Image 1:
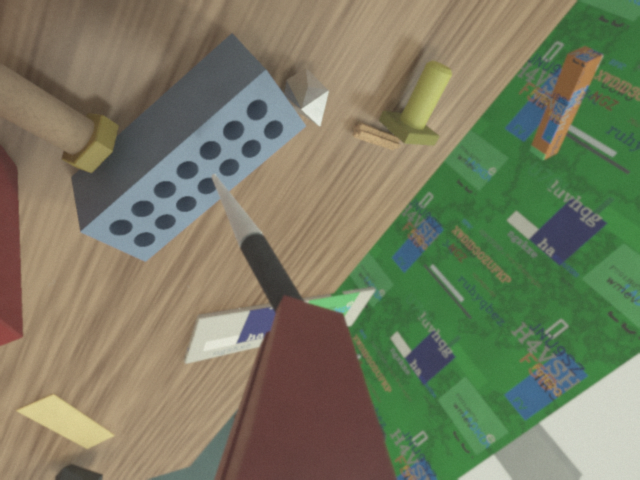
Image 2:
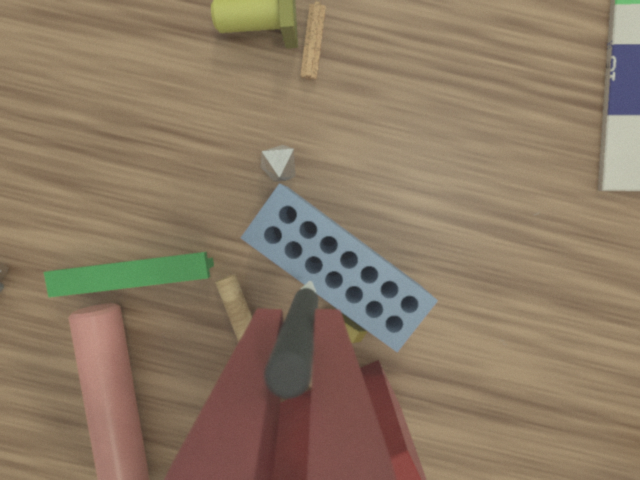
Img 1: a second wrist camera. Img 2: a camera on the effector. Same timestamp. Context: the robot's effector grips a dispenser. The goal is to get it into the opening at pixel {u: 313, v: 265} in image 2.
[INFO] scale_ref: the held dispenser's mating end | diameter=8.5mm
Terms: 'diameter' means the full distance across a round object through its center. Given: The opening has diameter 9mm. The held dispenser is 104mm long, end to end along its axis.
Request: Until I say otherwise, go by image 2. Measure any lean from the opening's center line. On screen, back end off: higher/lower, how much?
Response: Higher, 2°
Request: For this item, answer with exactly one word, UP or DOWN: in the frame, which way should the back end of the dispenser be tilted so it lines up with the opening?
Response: DOWN
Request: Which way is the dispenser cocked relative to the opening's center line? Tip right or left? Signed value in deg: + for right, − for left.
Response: 0
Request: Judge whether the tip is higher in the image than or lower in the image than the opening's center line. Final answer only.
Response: lower
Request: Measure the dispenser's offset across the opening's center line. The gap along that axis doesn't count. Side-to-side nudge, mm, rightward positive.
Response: 0.7 mm
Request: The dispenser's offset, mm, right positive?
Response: -0.7 mm
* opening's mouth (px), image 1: (210, 150)
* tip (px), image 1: (213, 175)
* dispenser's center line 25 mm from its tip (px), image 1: (239, 219)
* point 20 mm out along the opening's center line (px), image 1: (226, 179)
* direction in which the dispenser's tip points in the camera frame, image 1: [-0.49, -0.67, 0.55]
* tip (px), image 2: (310, 282)
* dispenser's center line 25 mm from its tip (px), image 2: (307, 293)
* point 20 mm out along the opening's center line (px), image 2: (312, 272)
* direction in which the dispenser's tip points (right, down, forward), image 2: [0.02, -0.06, 1.00]
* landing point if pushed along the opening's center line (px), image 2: (312, 274)
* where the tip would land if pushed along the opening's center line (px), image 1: (198, 147)
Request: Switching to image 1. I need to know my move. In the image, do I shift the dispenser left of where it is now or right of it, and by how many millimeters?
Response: Right of it, 3.6 mm
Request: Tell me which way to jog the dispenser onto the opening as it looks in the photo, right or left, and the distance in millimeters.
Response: Right, 3.6 millimeters
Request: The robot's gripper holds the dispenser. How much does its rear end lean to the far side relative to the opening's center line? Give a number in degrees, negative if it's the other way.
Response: 1
